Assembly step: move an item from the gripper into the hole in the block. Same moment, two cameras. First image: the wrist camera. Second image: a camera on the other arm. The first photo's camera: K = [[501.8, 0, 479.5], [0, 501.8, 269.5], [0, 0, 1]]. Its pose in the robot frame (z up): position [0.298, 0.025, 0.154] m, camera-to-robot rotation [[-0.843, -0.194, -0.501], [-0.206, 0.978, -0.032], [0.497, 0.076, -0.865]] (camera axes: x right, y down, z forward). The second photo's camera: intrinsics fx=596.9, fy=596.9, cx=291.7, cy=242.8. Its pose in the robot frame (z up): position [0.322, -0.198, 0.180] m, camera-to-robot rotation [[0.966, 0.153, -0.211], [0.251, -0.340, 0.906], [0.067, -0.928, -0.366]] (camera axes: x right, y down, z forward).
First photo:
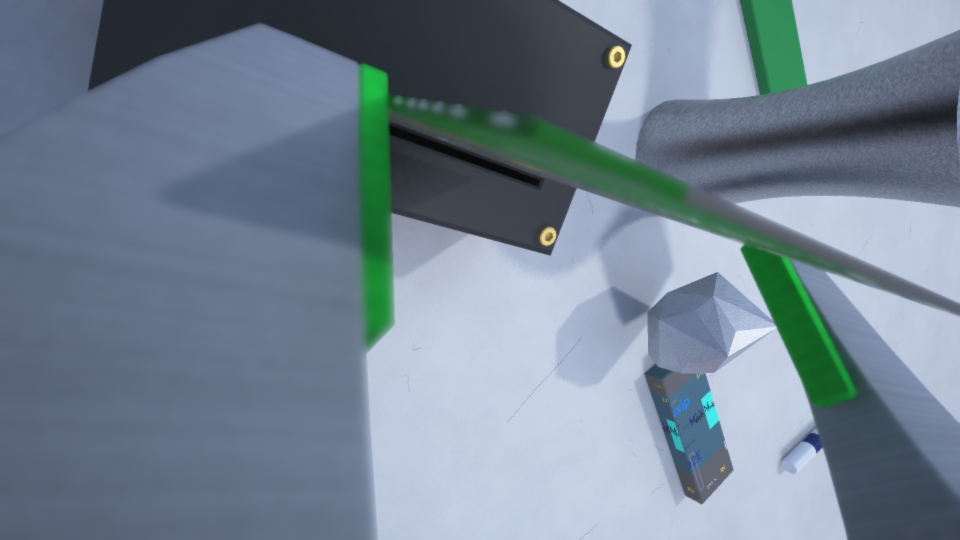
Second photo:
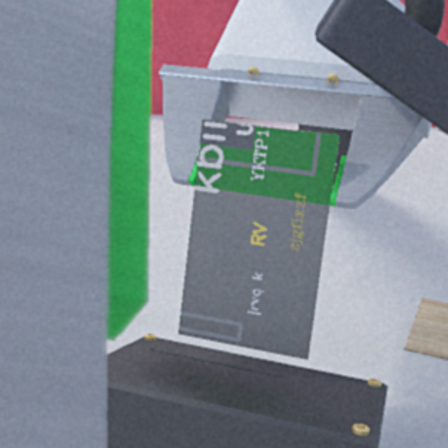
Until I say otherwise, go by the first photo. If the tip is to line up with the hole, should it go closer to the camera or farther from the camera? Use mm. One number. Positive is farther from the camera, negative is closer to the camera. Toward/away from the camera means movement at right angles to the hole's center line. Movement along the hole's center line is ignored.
11
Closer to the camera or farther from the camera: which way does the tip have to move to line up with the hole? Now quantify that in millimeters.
farther, 11 mm
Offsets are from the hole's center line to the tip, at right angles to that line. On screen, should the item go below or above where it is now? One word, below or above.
below
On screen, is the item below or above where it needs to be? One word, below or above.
above
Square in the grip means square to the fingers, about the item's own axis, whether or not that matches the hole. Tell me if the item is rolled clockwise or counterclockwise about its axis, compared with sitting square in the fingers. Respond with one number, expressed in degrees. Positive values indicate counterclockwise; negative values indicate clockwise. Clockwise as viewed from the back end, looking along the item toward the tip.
0.0
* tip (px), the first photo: [425, 131]
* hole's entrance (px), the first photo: [450, 151]
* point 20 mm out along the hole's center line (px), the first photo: [486, 164]
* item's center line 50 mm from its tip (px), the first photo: [555, 171]
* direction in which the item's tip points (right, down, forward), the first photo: [-0.42, -0.33, 0.84]
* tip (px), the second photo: [241, 346]
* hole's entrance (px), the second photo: [215, 362]
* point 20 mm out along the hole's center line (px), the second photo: [221, 313]
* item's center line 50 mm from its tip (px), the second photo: [257, 221]
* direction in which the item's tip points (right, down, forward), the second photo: [-0.13, 0.98, 0.11]
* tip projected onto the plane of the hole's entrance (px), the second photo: [238, 368]
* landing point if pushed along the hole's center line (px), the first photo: [411, 127]
